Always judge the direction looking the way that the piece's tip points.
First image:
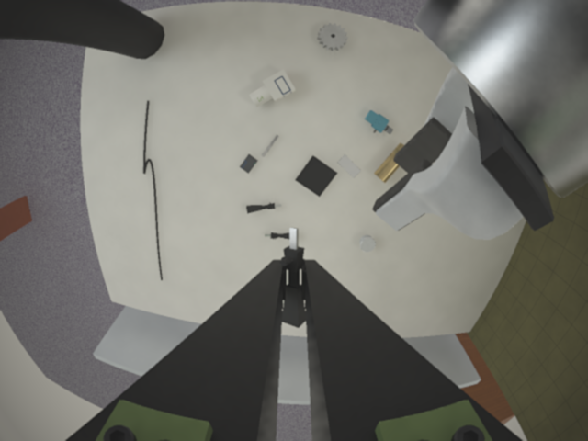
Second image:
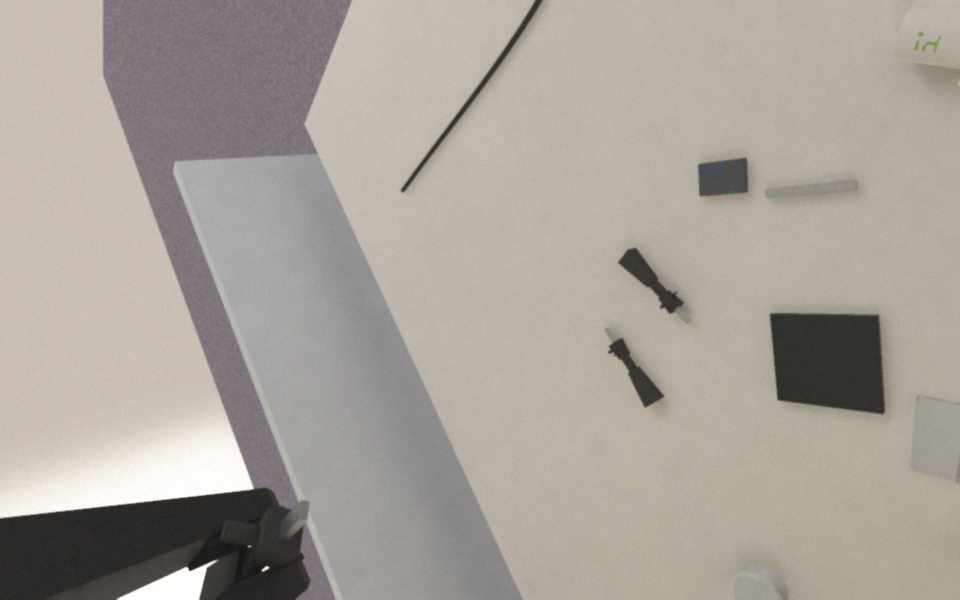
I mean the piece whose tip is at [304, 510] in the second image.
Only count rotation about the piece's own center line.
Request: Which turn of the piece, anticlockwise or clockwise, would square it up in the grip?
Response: clockwise
